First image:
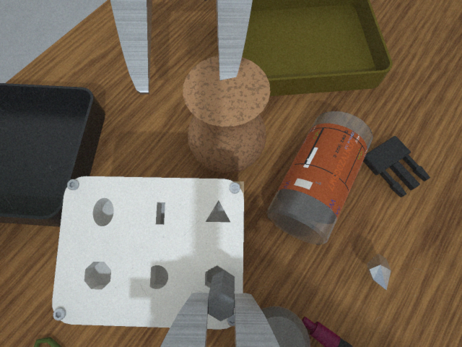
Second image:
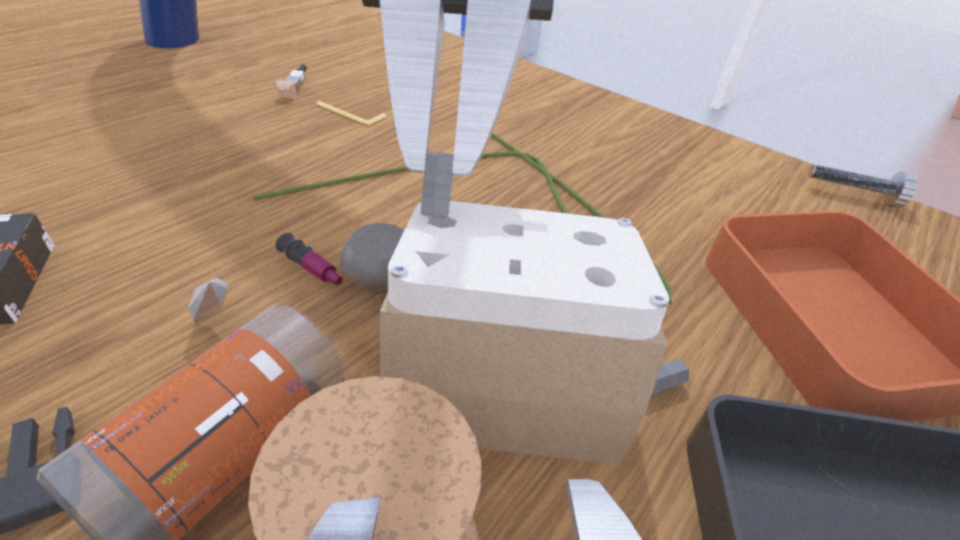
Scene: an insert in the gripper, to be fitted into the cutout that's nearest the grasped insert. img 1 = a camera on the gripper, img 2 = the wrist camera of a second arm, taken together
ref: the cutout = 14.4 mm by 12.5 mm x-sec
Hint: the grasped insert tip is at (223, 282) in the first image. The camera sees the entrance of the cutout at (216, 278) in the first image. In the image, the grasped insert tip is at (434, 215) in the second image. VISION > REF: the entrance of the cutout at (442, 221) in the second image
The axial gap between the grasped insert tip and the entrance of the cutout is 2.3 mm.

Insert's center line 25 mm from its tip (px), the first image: (221, 304)
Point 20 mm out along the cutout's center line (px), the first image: (214, 286)
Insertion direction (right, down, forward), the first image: [0.02, 0.16, 0.99]
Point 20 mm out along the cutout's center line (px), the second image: (445, 180)
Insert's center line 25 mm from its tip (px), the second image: (440, 160)
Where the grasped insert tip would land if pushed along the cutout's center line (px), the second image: (434, 219)
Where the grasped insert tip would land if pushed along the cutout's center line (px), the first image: (223, 281)

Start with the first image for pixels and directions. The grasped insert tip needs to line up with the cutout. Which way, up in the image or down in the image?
Up

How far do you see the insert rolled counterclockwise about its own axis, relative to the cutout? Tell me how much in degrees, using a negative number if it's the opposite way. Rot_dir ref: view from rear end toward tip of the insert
0

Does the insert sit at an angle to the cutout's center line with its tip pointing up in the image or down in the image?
Up

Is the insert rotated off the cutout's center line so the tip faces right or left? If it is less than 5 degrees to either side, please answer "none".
none
